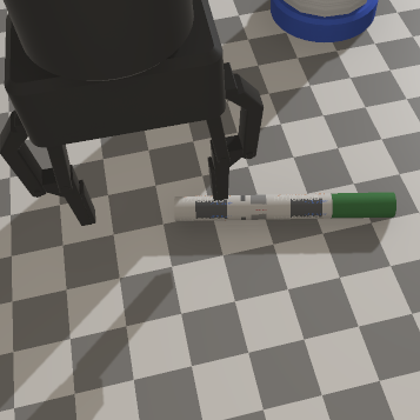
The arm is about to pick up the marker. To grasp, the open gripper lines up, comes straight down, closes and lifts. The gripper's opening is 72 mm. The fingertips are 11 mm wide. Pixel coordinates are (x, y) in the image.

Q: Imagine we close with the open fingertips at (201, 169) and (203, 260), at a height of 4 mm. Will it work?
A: Yes
